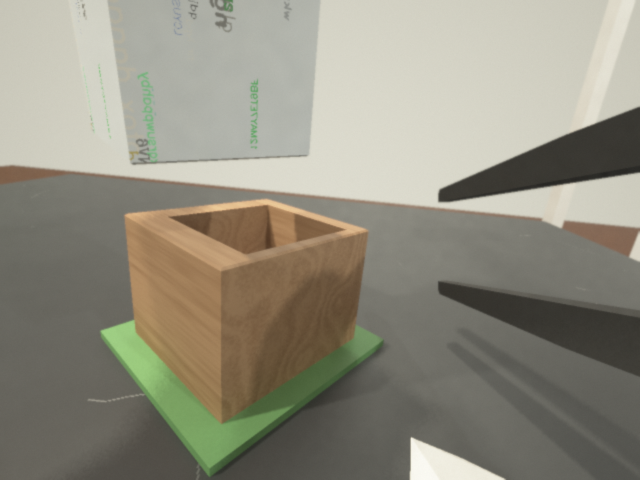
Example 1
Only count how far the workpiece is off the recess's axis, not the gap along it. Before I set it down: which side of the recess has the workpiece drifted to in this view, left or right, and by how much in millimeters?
Left, 21 millimeters

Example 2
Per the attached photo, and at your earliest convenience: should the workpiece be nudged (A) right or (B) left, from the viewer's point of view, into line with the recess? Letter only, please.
A

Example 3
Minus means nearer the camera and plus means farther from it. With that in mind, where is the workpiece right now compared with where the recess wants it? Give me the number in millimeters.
-18 mm

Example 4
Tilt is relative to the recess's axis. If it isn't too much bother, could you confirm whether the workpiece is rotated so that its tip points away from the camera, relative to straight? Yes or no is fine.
Yes

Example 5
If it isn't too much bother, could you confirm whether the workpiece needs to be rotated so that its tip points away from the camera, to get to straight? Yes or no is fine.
No

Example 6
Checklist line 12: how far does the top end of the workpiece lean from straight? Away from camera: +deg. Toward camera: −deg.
-6°
